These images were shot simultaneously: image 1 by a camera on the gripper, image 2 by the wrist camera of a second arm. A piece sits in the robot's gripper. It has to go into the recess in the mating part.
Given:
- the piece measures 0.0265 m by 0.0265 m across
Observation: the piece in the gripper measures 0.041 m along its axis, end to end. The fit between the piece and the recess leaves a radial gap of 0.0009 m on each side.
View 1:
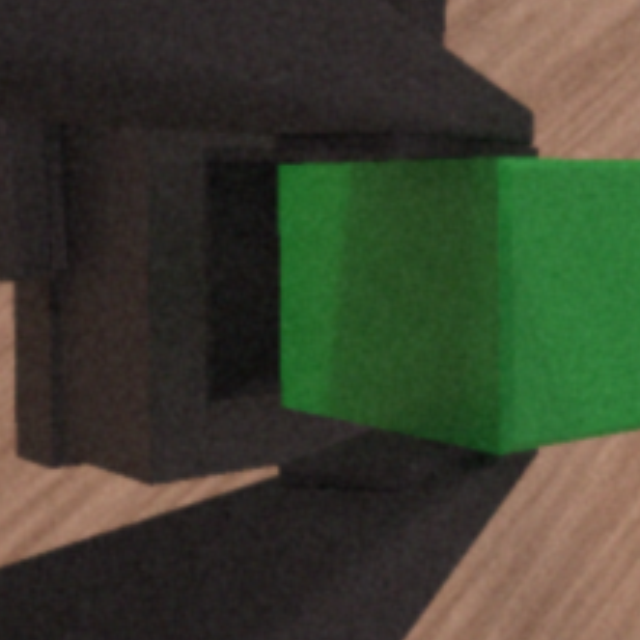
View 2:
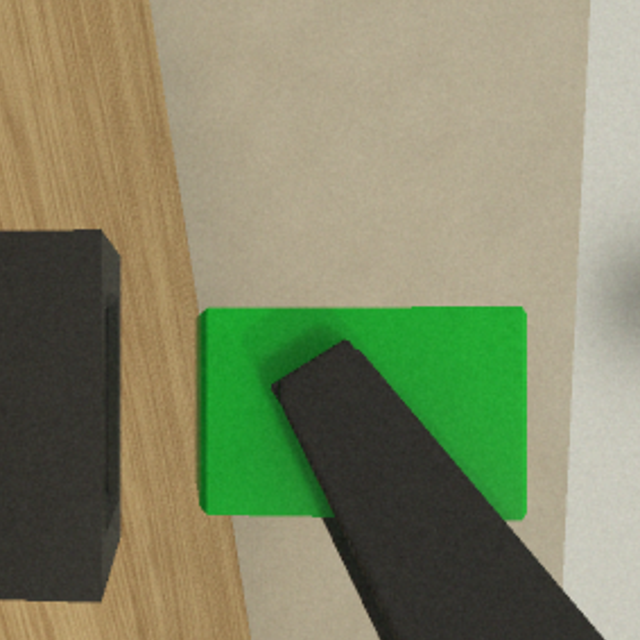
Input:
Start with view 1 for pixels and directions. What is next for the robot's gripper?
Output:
It's lined up and straight, so push it straight in.
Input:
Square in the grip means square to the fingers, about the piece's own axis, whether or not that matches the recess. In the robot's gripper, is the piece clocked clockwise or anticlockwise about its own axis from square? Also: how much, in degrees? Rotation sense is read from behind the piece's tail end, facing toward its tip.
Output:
0 deg
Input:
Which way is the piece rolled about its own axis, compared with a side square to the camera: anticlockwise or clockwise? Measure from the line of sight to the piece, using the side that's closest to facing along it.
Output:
Anticlockwise
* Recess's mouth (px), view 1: x=324, y=275
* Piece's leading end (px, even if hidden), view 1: x=378, y=279
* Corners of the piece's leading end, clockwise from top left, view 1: x=282, y=173, x=463, y=174, x=465, y=374, x=285, y=396
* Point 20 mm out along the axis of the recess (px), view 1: x=418, y=282
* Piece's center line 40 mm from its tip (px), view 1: x=610, y=297
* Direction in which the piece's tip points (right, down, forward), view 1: [-0.69, -0.01, 0.73]
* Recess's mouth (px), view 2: x=112, y=404
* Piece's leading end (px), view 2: x=197, y=404
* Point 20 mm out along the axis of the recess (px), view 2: x=255, y=405
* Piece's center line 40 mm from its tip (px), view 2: x=492, y=406
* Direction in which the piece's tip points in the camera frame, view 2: [-0.99, 0.00, 0.11]
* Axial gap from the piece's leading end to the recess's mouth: 0.012 m
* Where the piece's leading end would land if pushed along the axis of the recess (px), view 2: x=112, y=404
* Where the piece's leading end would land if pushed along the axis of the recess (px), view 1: x=325, y=275
